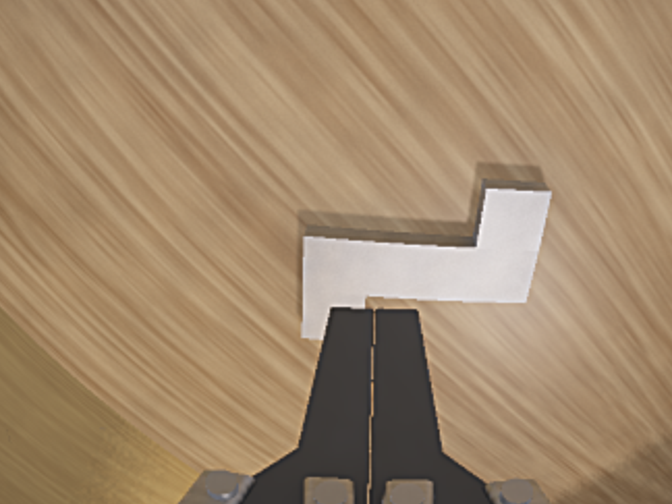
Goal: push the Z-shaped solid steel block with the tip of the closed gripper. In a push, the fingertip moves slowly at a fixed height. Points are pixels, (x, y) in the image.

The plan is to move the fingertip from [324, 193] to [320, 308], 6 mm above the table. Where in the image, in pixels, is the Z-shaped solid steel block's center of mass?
[419, 266]

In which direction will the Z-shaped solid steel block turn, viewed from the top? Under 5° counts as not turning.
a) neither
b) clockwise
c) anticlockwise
c
